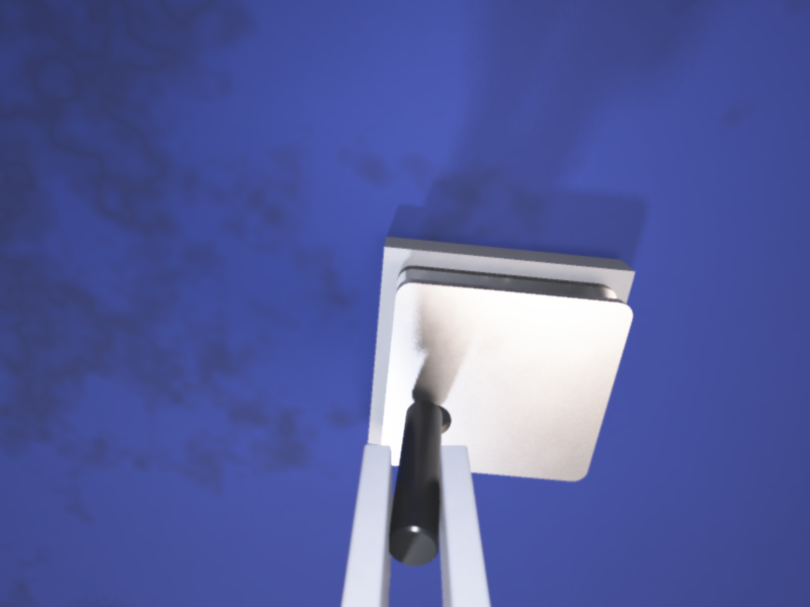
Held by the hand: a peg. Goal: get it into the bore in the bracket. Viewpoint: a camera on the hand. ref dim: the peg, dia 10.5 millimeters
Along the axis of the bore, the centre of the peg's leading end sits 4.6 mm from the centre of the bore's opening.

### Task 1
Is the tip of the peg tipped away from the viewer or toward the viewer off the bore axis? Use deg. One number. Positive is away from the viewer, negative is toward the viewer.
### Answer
+1
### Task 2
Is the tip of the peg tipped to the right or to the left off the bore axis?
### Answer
right
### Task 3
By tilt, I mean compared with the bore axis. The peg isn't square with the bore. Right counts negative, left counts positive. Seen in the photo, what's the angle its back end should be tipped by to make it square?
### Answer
-4°
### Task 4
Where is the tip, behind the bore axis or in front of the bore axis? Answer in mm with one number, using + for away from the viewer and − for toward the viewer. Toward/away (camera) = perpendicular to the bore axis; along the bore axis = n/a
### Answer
-5
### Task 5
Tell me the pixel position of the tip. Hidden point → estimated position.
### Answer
(423, 415)
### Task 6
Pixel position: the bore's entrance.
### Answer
(432, 420)
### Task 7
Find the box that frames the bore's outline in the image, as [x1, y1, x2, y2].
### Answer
[413, 404, 451, 436]
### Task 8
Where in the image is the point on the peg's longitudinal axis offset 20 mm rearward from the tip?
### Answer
(420, 461)
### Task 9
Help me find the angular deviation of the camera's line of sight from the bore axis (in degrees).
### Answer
35
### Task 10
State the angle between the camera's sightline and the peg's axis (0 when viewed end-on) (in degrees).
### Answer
34
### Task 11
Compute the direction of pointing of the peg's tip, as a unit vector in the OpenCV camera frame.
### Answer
[0.08, -0.37, 0.92]
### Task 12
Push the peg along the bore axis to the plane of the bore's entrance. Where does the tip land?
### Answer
(423, 406)
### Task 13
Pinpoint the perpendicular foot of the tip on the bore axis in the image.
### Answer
(432, 430)
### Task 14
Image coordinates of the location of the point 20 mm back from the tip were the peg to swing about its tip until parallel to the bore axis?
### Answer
(425, 462)
